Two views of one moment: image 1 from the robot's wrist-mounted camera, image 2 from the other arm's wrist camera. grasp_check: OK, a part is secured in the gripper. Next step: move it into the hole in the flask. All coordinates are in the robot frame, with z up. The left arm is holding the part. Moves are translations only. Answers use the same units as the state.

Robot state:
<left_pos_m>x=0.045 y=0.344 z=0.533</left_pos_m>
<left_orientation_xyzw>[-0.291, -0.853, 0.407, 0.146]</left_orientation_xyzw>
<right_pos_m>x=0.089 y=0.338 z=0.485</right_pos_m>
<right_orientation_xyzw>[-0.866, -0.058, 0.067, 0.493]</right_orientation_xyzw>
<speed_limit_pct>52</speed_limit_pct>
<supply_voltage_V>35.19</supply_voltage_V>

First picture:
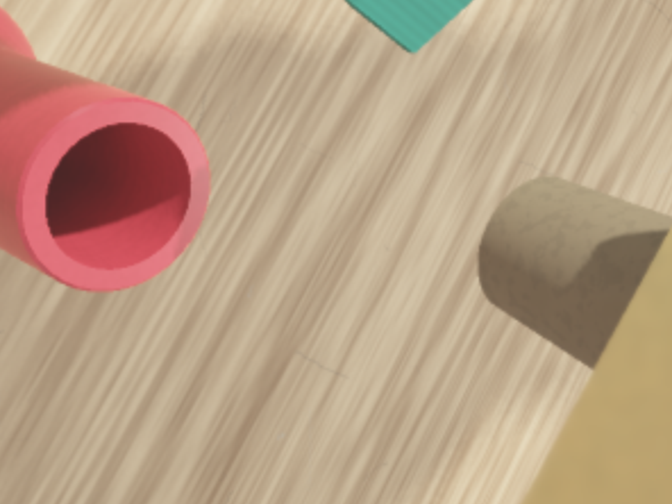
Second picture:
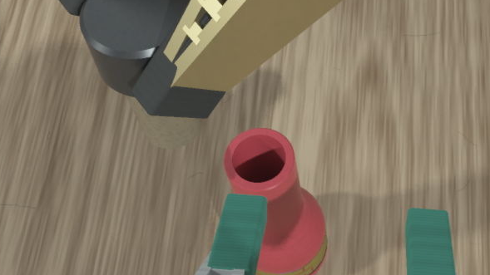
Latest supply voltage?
35.19 V

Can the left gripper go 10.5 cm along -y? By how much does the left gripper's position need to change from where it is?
x=0.000 y=-0.105 z=0.000
